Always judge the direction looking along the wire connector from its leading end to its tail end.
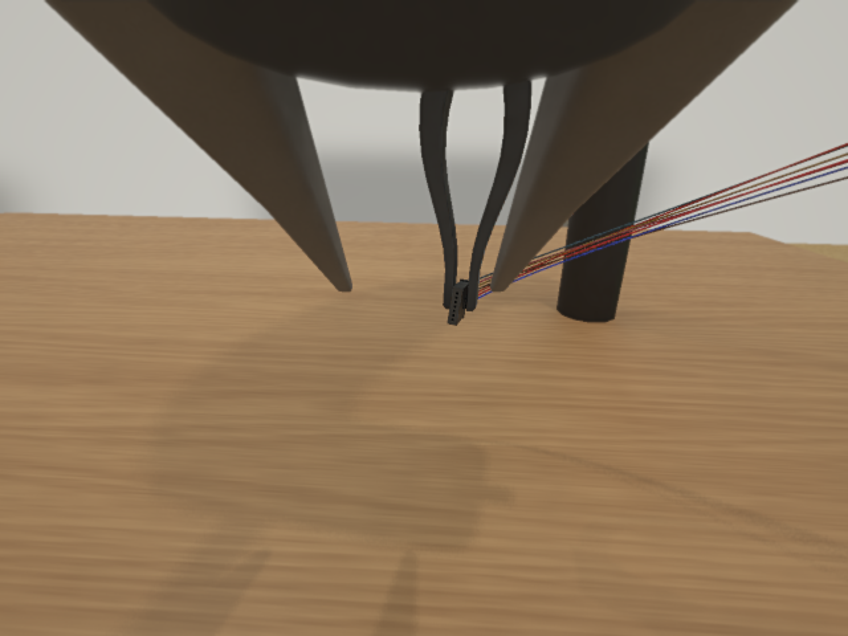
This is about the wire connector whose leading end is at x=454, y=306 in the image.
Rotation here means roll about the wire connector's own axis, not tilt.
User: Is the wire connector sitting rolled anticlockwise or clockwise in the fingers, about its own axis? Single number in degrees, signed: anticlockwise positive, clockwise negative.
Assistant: -5
